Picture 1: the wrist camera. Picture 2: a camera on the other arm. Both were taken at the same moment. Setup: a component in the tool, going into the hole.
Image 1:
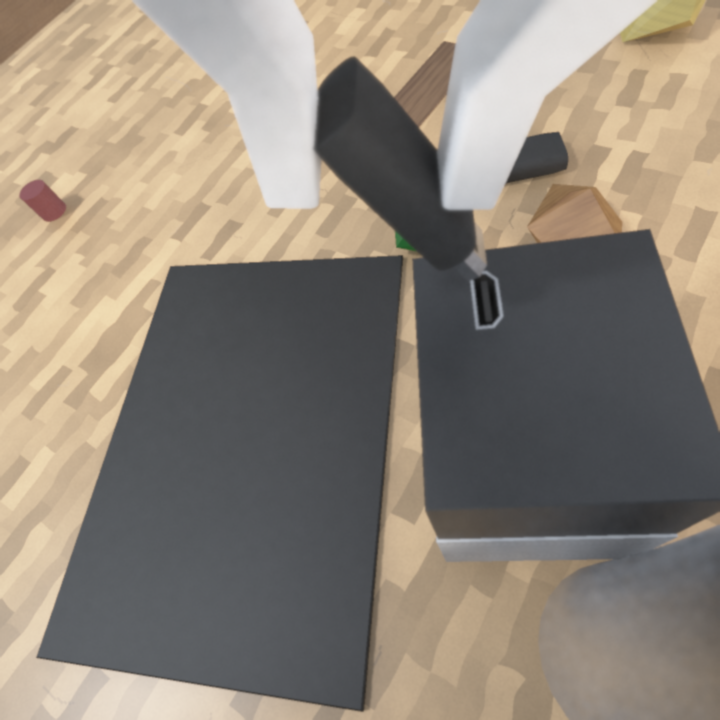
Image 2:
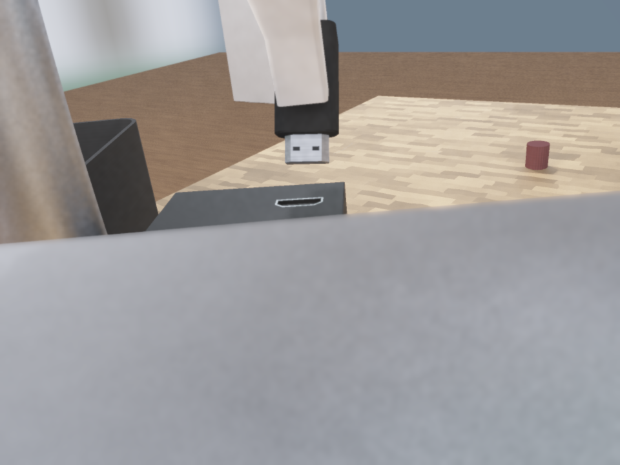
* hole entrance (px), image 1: [486, 298]
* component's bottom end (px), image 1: [475, 252]
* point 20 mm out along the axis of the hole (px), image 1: [487, 241]
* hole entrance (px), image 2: [298, 202]
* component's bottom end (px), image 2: [306, 163]
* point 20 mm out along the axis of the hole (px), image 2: [292, 143]
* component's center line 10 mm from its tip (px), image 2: [306, 132]
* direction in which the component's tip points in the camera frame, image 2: [0.00, 1.00, -0.04]
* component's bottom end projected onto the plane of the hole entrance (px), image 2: [310, 199]
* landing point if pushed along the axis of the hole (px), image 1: [476, 286]
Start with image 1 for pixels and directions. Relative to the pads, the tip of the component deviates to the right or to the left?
right
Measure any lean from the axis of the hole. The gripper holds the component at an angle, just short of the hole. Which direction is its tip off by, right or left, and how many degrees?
Right, 29 degrees
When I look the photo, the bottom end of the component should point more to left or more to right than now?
left
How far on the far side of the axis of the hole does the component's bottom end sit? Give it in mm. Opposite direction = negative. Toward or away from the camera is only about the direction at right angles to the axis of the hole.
+3.5
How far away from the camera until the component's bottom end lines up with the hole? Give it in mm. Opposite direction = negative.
-3.5
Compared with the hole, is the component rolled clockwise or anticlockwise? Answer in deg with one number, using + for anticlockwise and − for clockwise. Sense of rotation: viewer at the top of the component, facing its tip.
0
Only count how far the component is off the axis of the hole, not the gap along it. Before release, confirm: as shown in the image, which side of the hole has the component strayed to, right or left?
Left
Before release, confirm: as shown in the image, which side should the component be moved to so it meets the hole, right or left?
Right
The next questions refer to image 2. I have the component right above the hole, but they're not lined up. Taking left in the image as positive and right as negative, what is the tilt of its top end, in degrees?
-6°
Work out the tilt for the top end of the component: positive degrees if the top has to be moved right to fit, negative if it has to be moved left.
-6°
